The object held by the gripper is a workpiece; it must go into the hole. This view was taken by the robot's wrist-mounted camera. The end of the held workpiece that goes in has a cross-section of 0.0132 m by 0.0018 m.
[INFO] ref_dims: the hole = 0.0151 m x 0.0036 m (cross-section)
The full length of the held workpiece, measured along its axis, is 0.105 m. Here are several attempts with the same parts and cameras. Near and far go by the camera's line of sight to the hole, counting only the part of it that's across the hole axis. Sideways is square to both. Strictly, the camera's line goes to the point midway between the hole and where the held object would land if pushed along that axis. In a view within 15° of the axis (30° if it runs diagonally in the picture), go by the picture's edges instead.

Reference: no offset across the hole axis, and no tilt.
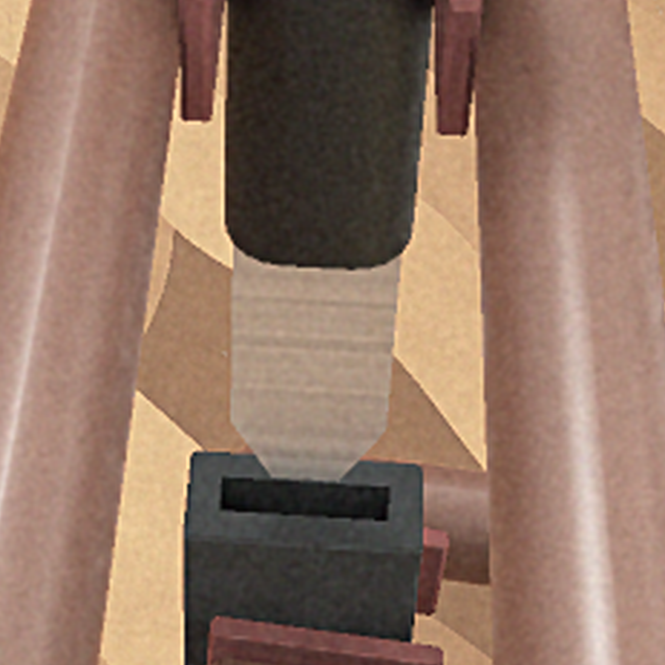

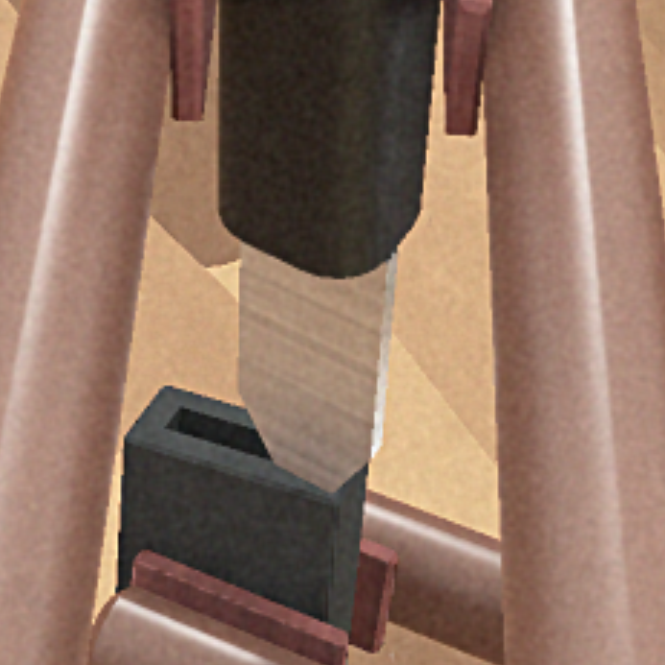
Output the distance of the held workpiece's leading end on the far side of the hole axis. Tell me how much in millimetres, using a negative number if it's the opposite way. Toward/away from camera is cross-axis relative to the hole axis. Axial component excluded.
-6.7

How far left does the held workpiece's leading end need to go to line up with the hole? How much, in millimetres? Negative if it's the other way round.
5.5

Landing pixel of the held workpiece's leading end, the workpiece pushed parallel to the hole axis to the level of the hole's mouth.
x=304, y=492

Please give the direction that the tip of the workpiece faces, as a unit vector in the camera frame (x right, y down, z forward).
[-0.01, 0.78, 0.63]

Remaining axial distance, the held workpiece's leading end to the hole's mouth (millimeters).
1.9 mm

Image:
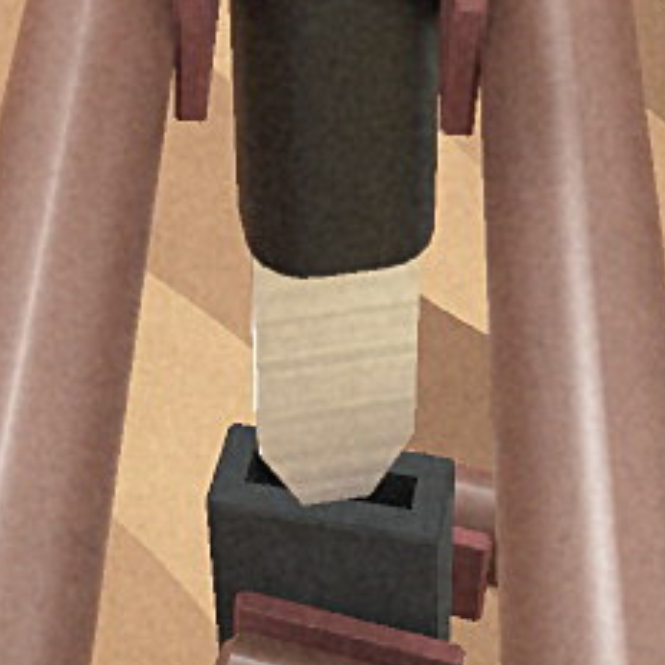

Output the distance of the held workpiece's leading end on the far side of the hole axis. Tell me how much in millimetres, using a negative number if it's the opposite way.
-4.0

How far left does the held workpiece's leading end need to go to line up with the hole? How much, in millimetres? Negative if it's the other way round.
0.4

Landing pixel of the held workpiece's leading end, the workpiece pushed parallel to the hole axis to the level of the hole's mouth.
x=336, y=515

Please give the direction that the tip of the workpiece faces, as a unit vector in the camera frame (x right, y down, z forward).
[0.03, 0.80, 0.60]

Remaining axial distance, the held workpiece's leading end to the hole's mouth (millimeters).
2.7 mm

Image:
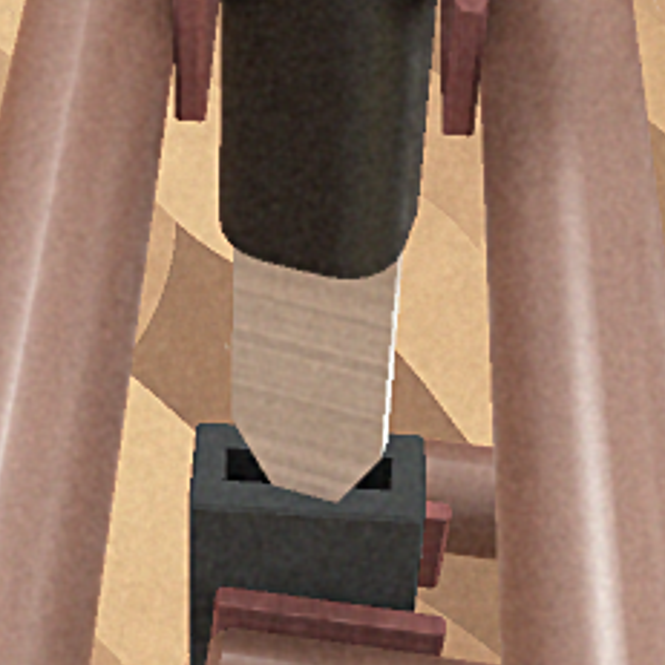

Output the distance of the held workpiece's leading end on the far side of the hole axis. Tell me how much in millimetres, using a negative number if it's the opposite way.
-4.6

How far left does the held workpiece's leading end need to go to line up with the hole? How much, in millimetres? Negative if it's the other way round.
-0.2

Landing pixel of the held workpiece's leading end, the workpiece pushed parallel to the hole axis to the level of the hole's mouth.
x=304, y=511

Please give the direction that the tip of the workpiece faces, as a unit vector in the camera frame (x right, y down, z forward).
[-0.02, 0.79, 0.61]

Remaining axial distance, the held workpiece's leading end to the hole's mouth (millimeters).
3.1 mm

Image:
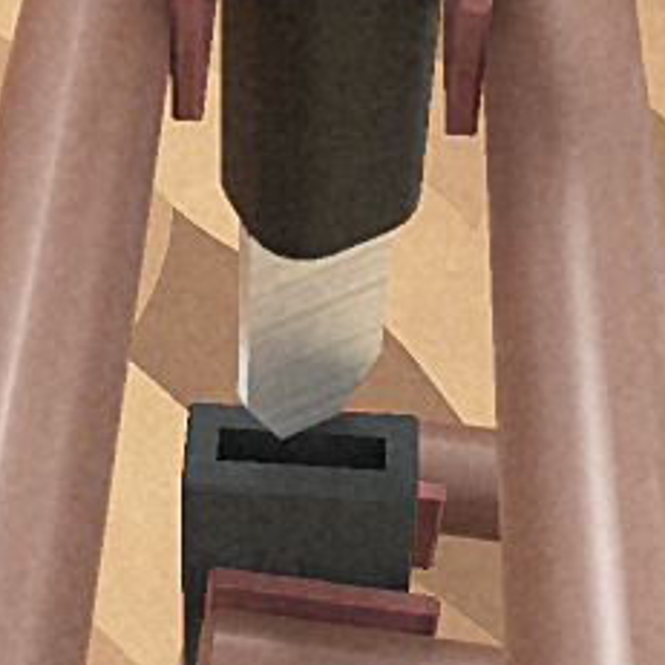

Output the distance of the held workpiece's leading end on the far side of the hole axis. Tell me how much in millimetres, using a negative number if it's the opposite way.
2.5

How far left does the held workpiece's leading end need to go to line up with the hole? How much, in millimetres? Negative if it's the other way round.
0.4

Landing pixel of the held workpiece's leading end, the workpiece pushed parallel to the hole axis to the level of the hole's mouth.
x=307, y=426

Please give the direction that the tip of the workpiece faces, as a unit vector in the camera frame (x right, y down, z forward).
[-0.01, 0.71, 0.70]

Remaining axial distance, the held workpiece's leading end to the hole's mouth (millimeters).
0.5 mm

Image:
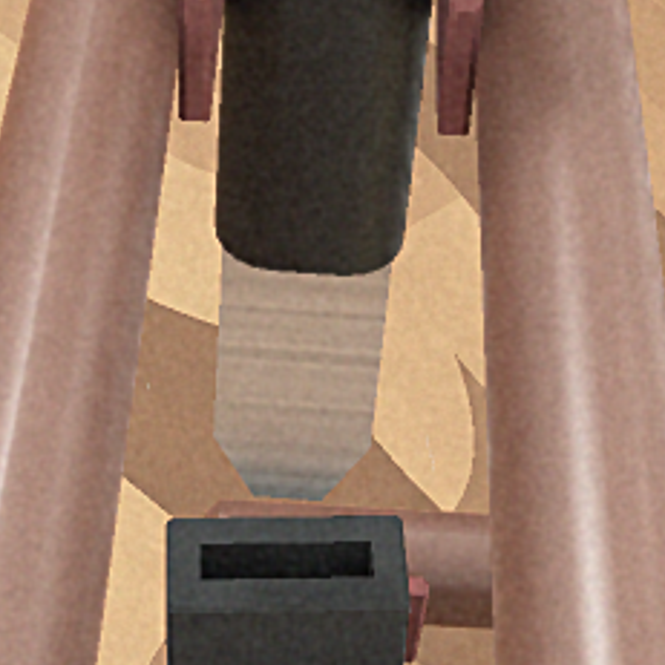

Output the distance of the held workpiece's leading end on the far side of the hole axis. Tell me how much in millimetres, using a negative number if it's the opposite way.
3.4

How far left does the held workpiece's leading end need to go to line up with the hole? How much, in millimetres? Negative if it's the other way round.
-0.2

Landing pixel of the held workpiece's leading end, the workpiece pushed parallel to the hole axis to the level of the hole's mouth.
x=286, y=527

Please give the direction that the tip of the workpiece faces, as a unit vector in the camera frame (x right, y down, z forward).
[-0.04, 0.80, 0.60]

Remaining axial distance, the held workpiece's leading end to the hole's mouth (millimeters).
4.8 mm

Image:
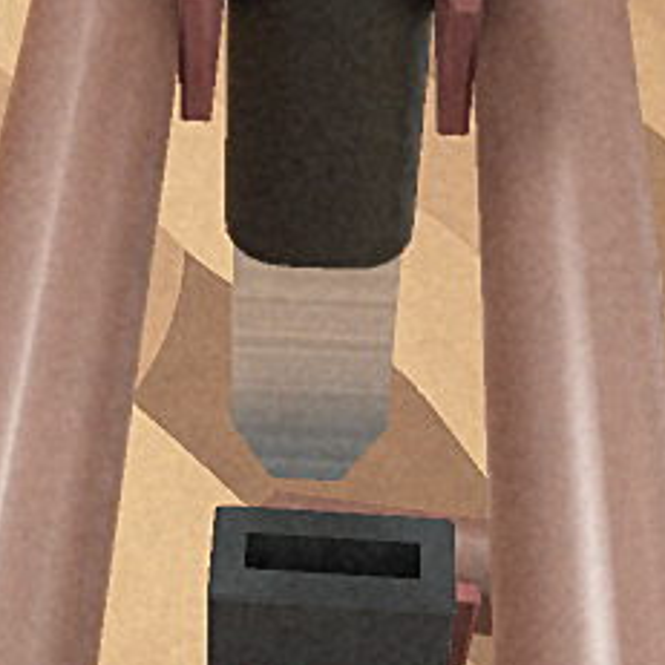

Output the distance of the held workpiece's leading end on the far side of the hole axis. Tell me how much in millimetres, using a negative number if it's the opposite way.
6.6

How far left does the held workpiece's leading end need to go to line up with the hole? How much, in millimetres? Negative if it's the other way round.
-2.8

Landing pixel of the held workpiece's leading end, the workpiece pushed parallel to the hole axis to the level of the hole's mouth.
x=305, y=489

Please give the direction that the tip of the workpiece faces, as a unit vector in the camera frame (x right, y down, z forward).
[-0.01, 0.78, 0.63]

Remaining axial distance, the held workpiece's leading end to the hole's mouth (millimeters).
2.0 mm

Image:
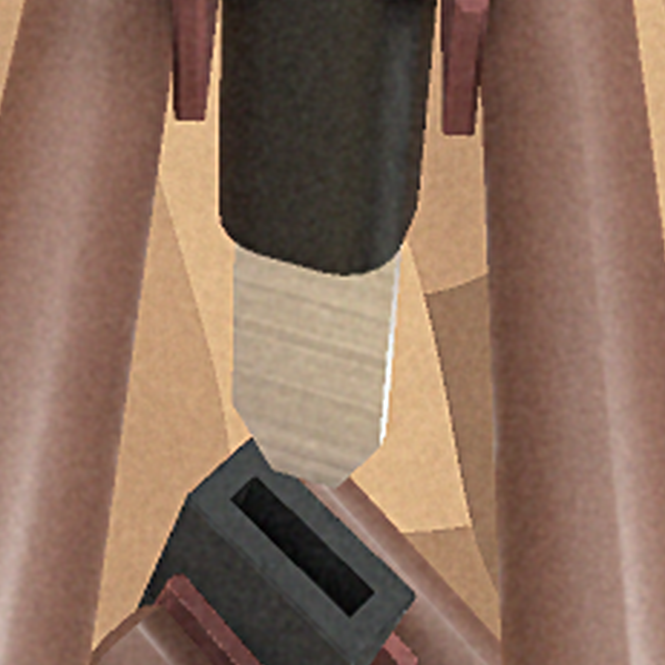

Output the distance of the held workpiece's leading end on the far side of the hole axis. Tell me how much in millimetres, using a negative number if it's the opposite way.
0.9

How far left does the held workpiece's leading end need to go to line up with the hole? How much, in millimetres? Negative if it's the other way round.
-2.7

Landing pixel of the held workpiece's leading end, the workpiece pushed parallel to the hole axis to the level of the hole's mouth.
x=280, y=522

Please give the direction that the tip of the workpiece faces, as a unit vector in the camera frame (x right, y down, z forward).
[-0.01, 0.78, 0.63]

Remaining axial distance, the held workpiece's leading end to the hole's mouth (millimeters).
9.6 mm
